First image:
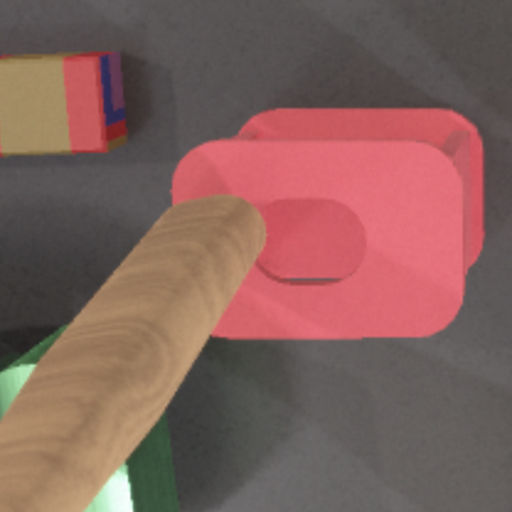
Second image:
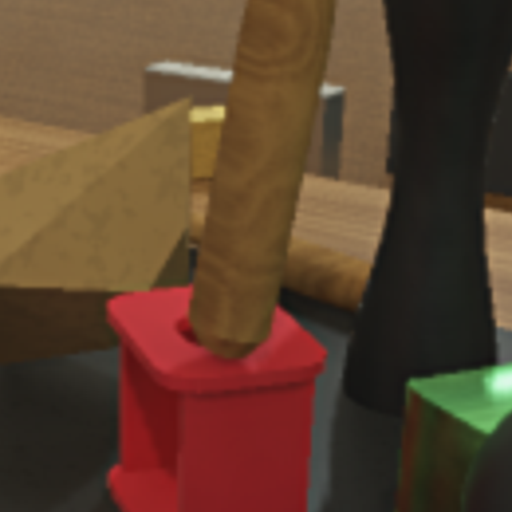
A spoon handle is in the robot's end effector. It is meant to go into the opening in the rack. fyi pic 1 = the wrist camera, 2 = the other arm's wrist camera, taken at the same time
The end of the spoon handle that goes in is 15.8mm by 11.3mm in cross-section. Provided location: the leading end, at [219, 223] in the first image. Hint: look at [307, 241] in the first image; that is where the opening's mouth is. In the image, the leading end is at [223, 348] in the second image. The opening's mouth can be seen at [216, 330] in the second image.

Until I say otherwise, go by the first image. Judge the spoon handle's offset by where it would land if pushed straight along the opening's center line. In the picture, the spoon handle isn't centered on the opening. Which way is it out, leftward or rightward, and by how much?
Leftward, 12.4 mm

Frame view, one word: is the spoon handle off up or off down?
up

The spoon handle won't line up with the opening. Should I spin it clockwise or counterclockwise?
Spin it 12° clockwise.

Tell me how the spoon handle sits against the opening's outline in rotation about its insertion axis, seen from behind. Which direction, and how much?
Counterclockwise, 12 degrees

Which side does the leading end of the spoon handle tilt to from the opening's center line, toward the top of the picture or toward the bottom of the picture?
Up

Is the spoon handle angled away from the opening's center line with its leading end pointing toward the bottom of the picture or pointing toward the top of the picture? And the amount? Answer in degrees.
9° up
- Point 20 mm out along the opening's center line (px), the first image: [275, 275]
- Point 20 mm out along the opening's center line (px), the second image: [219, 219]
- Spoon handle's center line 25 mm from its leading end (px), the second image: [252, 200]
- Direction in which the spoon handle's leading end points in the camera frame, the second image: [-0.14, 0.90, 0.41]
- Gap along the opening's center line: 1.8 mm
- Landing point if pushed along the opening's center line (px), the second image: [223, 358]
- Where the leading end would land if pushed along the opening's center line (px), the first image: [222, 220]
